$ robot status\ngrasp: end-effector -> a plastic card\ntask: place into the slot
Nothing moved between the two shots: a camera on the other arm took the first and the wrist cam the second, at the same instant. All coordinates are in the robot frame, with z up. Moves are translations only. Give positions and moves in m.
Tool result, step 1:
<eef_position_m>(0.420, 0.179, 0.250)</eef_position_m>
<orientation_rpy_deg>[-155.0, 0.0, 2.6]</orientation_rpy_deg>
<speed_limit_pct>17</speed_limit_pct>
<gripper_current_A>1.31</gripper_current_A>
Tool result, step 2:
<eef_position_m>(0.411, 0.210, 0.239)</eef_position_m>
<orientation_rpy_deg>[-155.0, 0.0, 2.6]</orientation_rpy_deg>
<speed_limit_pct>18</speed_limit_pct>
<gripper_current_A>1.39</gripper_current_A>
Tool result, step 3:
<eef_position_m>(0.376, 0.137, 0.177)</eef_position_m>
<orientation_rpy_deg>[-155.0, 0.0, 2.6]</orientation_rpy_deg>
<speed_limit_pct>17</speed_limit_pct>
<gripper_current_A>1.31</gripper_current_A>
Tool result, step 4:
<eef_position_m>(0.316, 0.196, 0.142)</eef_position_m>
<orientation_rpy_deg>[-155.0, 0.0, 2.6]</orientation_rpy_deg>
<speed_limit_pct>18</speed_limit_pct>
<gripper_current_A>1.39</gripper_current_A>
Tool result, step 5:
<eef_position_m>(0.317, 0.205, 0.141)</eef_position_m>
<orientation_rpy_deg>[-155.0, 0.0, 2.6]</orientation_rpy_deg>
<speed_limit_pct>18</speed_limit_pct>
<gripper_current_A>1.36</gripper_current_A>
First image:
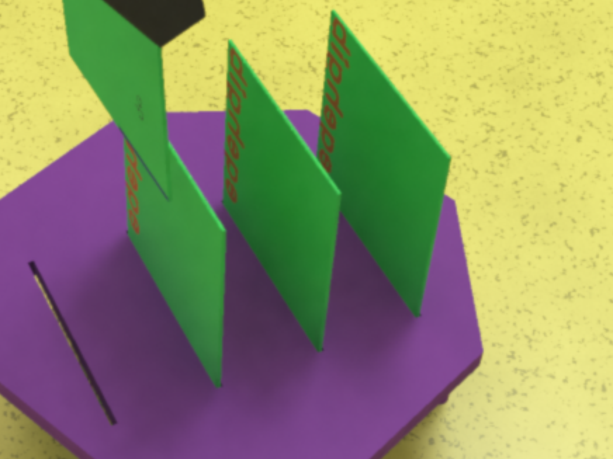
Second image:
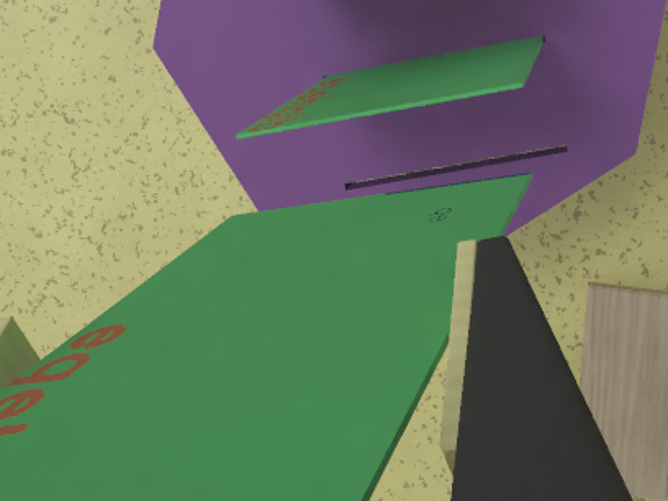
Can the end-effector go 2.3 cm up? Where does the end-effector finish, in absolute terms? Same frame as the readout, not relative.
(0.317, 0.205, 0.164)
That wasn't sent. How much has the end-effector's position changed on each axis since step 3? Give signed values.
(-0.059, 0.068, -0.036)
